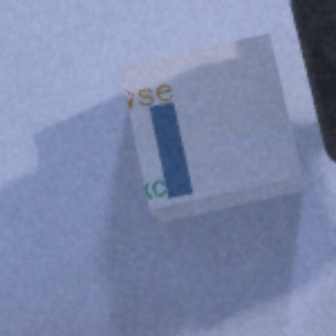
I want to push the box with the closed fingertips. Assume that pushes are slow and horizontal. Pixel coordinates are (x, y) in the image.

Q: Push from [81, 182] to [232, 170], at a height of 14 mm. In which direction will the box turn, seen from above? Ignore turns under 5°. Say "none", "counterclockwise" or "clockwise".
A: counterclockwise

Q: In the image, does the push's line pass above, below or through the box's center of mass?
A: Below it

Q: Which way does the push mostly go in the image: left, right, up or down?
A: right
